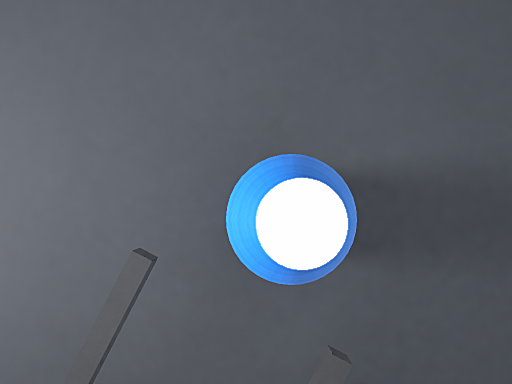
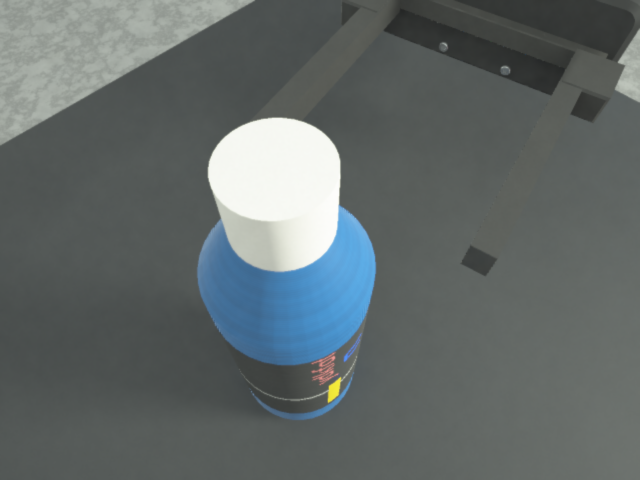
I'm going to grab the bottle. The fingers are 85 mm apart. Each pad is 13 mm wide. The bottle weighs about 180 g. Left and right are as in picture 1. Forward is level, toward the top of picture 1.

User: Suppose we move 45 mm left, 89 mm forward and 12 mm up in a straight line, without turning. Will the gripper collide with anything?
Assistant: Yes
